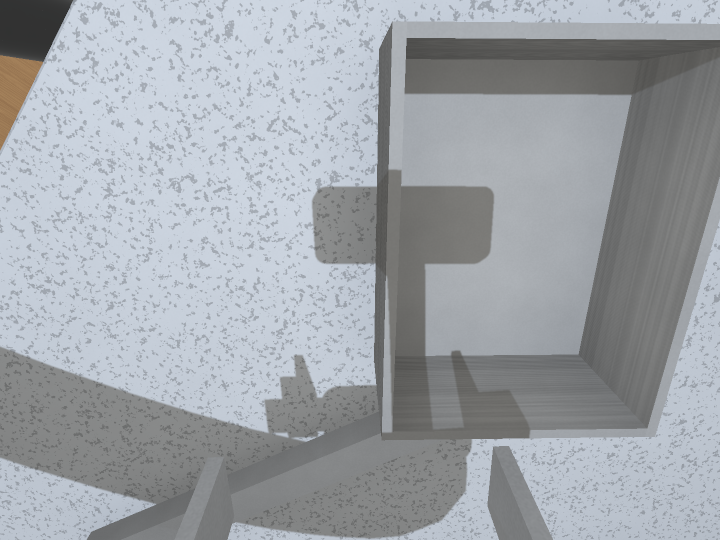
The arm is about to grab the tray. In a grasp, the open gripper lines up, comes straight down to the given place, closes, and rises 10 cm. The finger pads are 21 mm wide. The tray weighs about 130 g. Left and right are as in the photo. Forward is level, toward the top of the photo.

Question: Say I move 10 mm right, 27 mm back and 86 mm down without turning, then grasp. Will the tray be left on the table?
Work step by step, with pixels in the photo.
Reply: Open fingertips: (303, 380) and (449, 375)
Their height above the table: 14 mm
Way in: a finger hits the tray at (481, 438).
Answer: Yes

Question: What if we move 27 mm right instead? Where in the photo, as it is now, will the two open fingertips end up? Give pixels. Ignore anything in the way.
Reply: (328, 482) and (585, 472)

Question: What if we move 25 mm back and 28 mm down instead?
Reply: (258, 473) and (457, 465)
